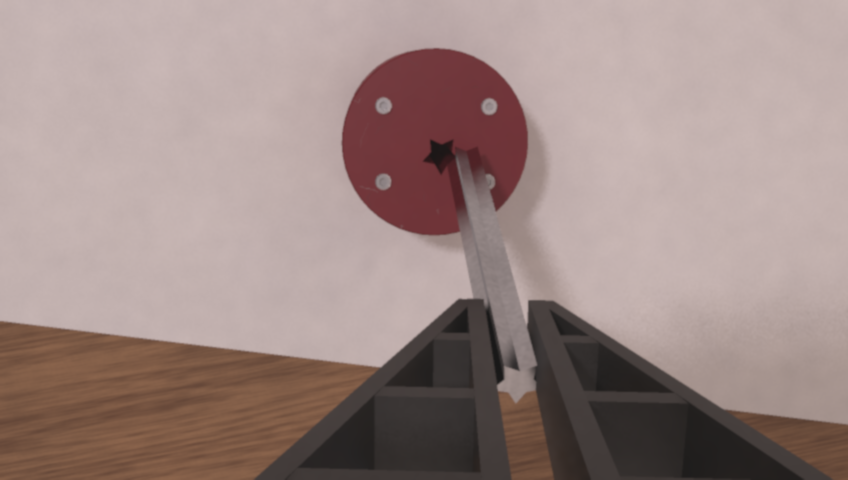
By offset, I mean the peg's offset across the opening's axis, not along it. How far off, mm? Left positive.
-5.5 mm
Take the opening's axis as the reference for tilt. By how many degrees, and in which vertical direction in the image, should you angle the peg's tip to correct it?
21° down
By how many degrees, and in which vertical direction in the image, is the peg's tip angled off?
21° up
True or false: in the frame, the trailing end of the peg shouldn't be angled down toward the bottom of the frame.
True
